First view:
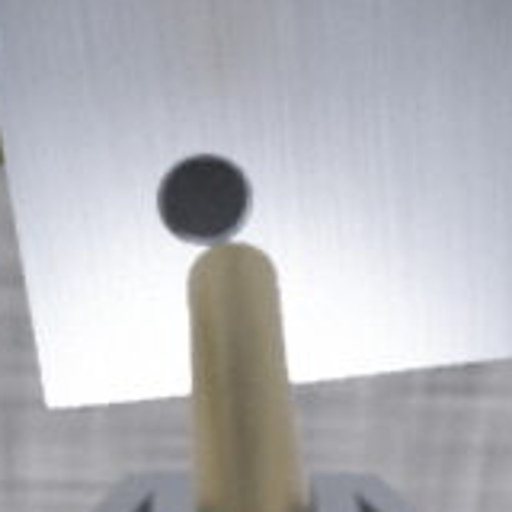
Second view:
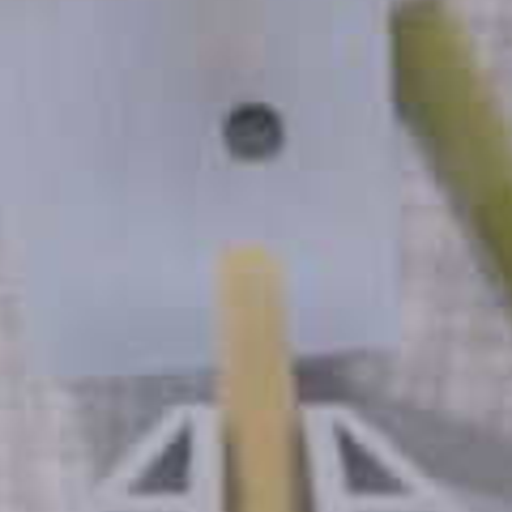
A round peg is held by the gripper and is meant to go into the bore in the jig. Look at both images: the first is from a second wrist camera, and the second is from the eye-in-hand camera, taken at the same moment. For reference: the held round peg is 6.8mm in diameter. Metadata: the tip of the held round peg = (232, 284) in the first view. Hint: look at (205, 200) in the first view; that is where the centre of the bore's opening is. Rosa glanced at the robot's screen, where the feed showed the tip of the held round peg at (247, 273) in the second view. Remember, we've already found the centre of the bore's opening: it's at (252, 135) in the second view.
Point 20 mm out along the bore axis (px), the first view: (207, 293)
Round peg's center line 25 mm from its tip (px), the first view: (246, 463)
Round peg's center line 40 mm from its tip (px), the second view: (263, 496)
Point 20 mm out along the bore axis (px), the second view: (261, 208)
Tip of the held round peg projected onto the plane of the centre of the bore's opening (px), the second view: (237, 165)
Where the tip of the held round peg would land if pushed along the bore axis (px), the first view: (225, 158)

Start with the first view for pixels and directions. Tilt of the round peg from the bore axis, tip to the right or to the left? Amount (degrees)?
Left, 1°

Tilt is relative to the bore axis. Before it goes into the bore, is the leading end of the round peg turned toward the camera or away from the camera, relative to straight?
toward

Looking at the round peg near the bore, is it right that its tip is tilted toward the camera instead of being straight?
Yes

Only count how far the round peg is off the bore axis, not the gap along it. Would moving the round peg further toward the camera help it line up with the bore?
No

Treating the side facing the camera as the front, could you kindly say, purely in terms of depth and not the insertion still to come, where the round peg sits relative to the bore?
In front of it
